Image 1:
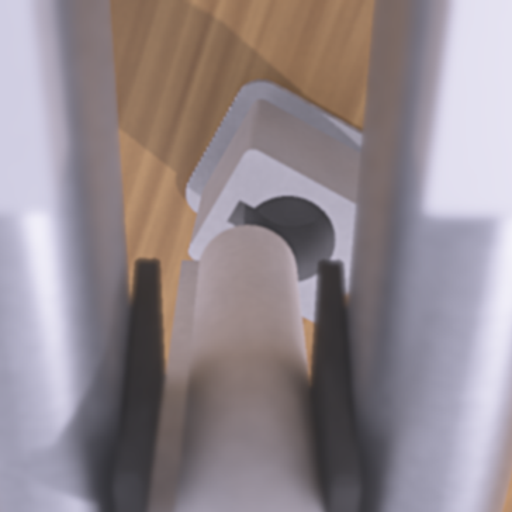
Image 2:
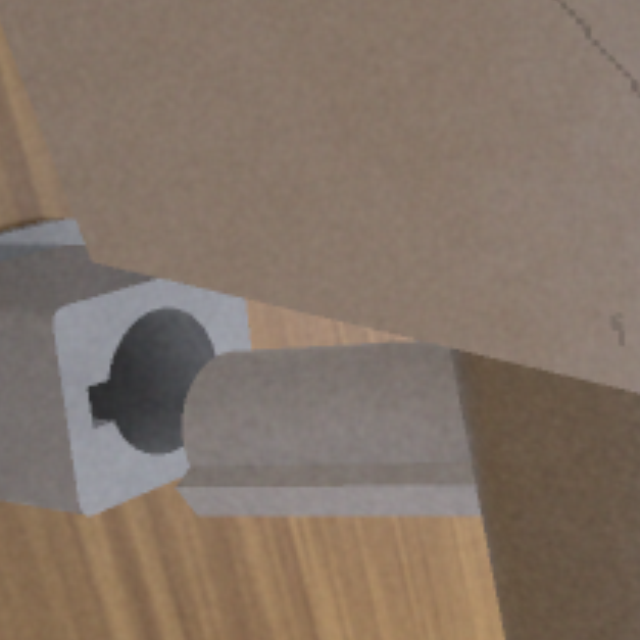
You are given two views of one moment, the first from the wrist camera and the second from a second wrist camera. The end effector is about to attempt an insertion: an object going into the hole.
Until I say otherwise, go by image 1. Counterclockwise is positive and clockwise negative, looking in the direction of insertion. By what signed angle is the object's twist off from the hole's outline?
+29°

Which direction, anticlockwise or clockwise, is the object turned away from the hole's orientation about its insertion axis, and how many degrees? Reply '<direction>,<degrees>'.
anticlockwise,29

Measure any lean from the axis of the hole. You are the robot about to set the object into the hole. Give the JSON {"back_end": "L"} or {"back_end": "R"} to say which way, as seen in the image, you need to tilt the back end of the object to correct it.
{"back_end": "L"}

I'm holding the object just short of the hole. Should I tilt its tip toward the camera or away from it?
Toward the camera.

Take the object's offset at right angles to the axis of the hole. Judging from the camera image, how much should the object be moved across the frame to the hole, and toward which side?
4 mm toward the right
